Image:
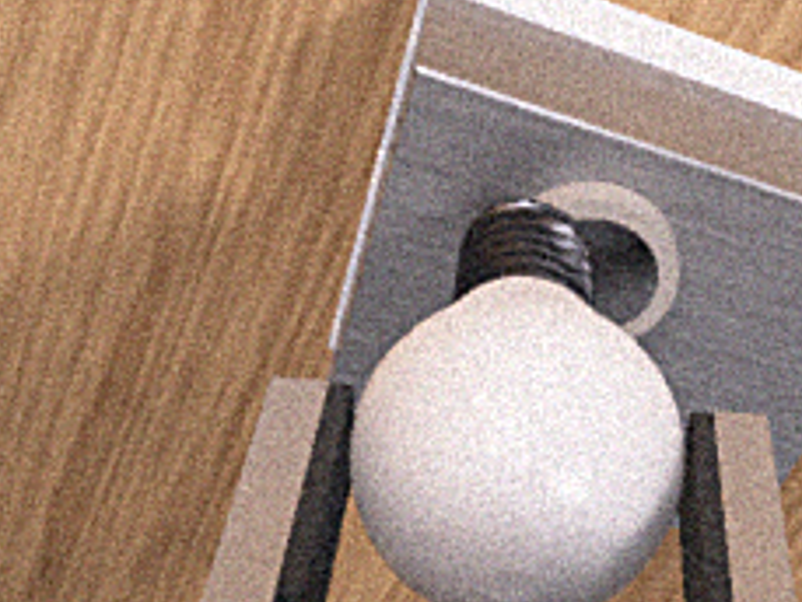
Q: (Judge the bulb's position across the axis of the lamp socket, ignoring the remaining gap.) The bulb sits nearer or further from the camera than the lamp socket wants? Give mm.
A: Nearer, 3.4 mm.

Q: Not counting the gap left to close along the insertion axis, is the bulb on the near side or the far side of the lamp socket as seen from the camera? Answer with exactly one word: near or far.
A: near

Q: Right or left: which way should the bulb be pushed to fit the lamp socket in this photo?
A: It should be pushed to the right.
